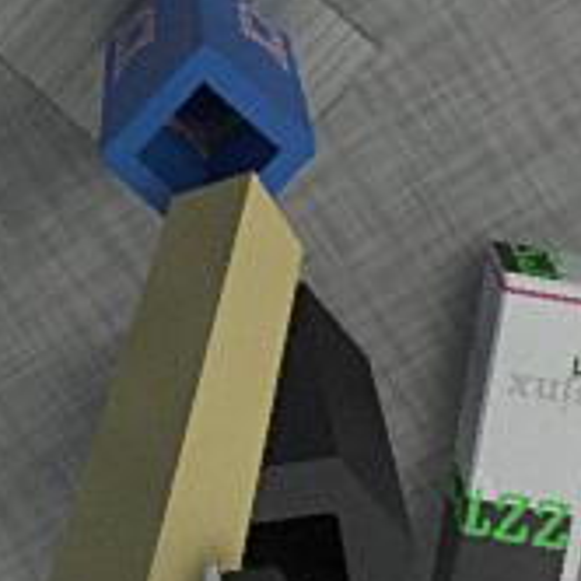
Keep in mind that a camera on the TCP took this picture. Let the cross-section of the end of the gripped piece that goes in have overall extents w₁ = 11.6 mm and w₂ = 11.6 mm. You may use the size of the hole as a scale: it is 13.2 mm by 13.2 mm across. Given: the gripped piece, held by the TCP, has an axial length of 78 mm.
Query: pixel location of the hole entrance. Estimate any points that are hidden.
(207, 153)

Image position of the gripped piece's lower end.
(237, 222)

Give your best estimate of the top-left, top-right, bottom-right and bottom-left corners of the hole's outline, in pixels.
(203, 80), (281, 149), (212, 225), (133, 156)

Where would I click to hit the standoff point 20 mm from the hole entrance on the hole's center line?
(215, 237)

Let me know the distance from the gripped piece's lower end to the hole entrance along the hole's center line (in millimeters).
8.5

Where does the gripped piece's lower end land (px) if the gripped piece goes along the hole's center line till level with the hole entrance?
(232, 187)

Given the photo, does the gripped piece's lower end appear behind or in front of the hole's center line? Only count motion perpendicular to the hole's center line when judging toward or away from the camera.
Behind

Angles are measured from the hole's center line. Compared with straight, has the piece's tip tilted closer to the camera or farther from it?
Closer to the camera.

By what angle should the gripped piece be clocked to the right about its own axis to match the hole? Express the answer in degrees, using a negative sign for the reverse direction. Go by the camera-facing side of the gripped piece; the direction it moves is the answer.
-18.0

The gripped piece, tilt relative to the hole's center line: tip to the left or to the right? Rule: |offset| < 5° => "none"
Right

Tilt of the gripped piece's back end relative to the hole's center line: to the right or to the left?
Left
